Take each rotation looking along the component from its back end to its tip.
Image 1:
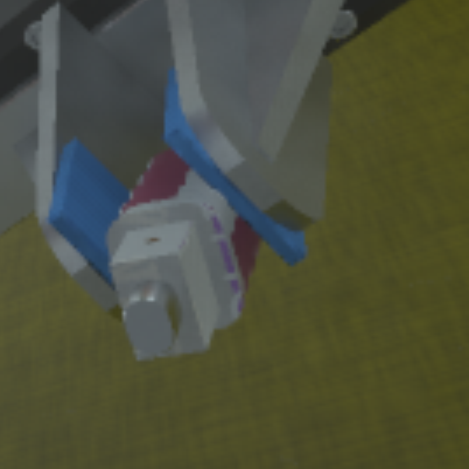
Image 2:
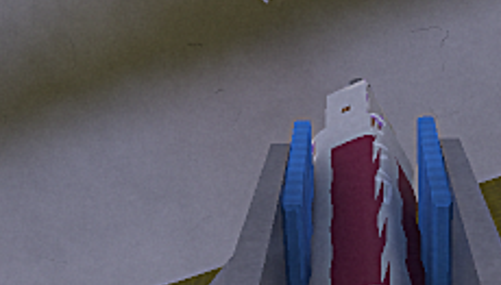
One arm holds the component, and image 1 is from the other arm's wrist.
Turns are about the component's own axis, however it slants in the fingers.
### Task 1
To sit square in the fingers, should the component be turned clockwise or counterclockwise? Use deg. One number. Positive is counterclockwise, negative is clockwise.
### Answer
-25
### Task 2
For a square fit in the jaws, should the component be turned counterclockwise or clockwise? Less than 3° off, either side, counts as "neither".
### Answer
clockwise
